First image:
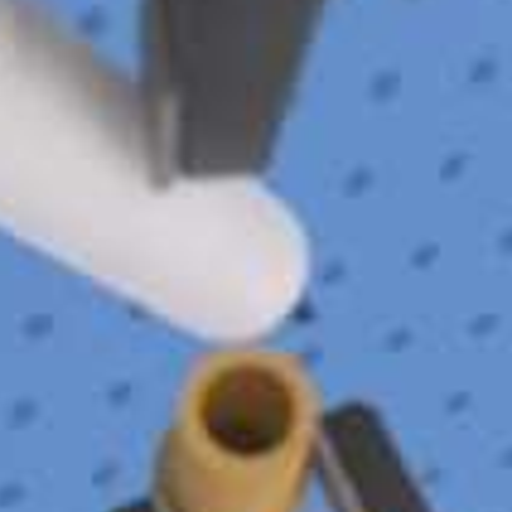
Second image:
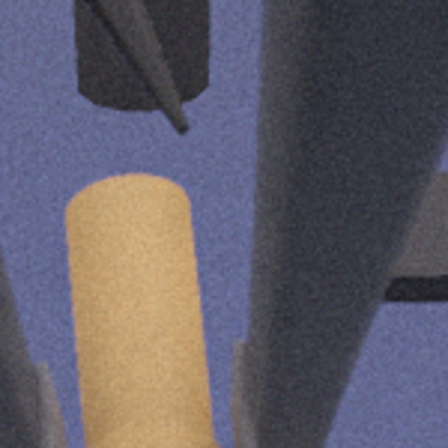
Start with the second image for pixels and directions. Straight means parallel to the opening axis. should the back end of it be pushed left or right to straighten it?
right

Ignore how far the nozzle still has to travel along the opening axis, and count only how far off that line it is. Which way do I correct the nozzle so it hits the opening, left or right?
left

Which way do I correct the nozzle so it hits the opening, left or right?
left

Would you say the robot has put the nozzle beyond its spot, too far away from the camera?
Yes

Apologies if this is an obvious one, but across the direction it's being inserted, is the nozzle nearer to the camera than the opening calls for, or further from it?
further
